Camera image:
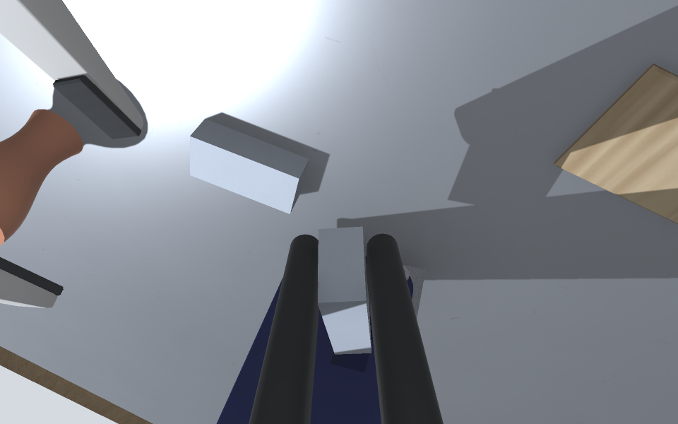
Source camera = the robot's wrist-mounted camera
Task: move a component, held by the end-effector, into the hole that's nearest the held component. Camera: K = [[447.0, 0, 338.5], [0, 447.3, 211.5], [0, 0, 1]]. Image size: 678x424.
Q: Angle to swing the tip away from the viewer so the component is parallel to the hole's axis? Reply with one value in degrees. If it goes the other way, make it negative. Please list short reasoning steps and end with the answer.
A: If it were straight, the component would be seen about 31° from end-on
It's seen about 20° from end-on
Its rear end leans 31 - 20 = 11° toward the viewer, so its tip points away from the viewer
Final answer: -11
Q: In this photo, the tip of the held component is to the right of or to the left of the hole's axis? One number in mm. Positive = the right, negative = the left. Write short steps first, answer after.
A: Tip at (352, 322), hole at (355, 340)
Gap along the axis ≈ 11.6 mm
Pushed straight in, it lands at (352, 342)
Its miss has a component of 3.0 px to the left
Scale that way ≈ 3.26 px/mm
Offset = 3.0 / 3.26 = 0.9 mm
Final answer: -0.9
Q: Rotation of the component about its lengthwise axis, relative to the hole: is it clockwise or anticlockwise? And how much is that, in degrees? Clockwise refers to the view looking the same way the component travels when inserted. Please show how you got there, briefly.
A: Across its tip, its midline runs from (334, 322) to (370, 321)
Matched to the hole, that would run from (335, 318) to (369, 326)
So it's rolled about 16° anticlockwise
Final answer: Anticlockwise, 16°
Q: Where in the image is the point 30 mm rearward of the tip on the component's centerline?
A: (343, 277)
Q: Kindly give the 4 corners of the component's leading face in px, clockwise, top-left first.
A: (334, 293), (368, 292), (371, 353), (334, 354)
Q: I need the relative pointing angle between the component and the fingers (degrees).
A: 56°
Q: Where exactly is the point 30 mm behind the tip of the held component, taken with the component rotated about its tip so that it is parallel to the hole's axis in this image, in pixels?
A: (353, 256)
